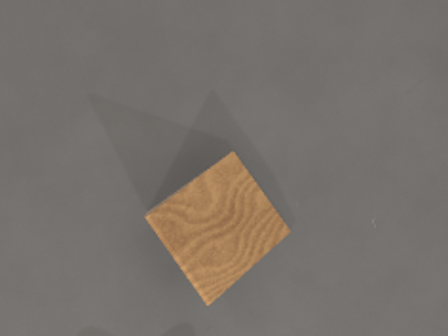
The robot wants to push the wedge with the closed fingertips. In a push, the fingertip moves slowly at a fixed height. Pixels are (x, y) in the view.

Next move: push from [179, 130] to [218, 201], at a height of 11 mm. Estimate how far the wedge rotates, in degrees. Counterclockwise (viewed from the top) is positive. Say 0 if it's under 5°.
-26
